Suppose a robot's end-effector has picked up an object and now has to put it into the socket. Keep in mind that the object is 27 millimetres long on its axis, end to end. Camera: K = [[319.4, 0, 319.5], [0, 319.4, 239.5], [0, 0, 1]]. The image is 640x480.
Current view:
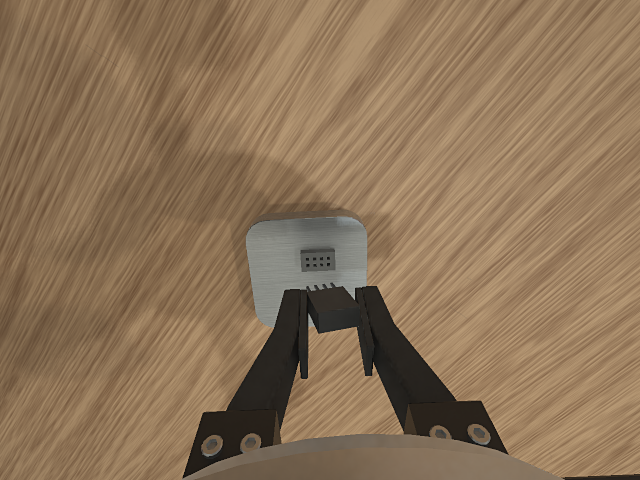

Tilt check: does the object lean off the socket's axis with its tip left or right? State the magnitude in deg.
Left, 13.5 degrees

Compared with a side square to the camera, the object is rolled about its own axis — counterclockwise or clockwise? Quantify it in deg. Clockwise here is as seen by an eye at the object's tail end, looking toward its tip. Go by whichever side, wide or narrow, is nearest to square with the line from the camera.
Clockwise, 27.1 degrees

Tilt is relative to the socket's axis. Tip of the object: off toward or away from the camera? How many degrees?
Away, 7.5°

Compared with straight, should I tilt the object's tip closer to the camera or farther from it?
Closer to the camera.

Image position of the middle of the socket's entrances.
(318, 262)

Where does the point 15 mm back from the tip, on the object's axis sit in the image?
(329, 304)

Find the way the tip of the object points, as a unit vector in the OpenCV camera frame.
[-0.25, -0.24, 0.94]

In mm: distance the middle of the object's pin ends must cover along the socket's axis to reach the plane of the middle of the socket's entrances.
29.0 mm

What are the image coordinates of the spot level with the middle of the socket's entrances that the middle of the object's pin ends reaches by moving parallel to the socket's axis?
(318, 259)
